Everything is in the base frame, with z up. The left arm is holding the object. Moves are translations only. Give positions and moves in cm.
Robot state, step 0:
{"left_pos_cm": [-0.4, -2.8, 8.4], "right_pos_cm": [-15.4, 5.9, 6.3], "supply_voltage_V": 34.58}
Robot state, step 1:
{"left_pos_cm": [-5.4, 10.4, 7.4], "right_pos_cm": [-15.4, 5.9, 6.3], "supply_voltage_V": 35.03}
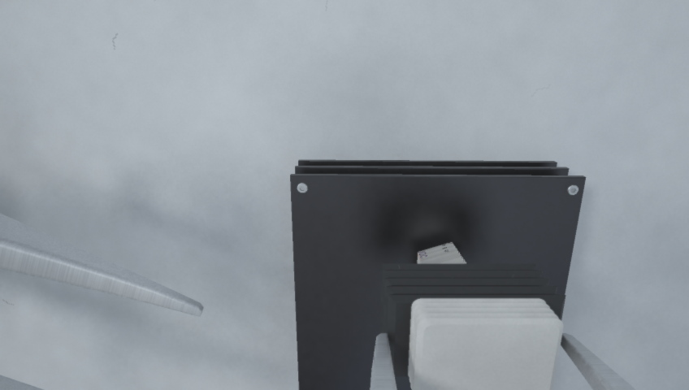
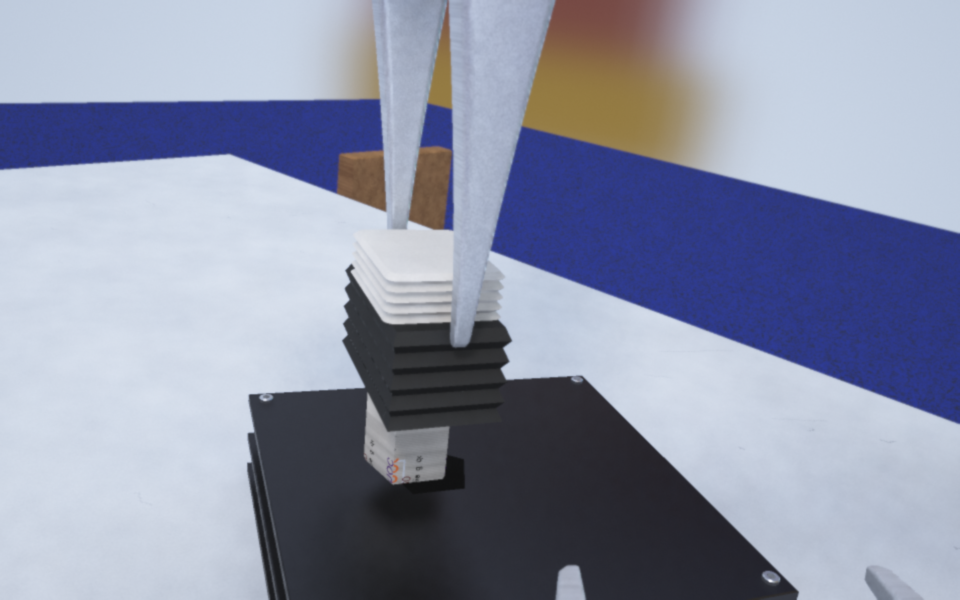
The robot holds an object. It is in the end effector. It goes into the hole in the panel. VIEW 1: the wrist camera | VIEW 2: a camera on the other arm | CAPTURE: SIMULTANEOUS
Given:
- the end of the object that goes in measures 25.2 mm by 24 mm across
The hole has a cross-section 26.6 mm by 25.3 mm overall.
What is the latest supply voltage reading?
35.03 V
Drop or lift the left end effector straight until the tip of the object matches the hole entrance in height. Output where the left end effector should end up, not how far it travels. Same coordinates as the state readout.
[-5.4, 10.4, 6.7]
